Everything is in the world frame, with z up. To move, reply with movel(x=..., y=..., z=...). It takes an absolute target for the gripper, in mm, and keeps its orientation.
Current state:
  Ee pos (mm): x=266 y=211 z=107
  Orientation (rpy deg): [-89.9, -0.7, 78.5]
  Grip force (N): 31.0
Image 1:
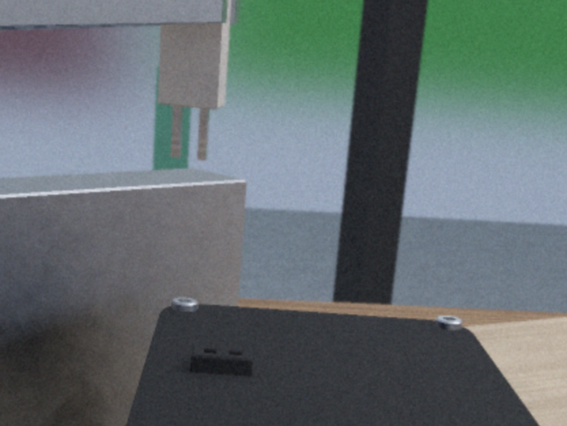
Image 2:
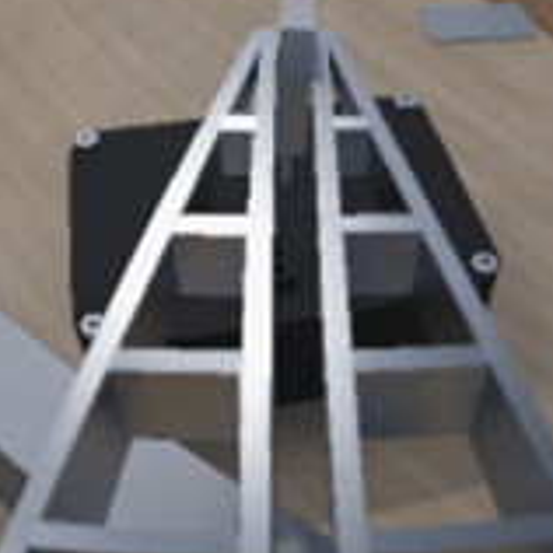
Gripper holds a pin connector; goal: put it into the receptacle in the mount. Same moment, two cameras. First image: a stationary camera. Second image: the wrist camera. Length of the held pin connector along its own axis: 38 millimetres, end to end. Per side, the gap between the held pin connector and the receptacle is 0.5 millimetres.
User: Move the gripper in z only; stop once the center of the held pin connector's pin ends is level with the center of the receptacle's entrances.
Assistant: movel(x=266, y=211, z=69)
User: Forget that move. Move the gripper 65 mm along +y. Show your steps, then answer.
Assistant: Now at x=266 y=211 z=107
Move by x=0 y=65 z=0
x: 266 + 0 = 266
y: 211 + 65 = 276
z: 107 + 0 = 107
Final answer: movel(x=266, y=276, z=107)
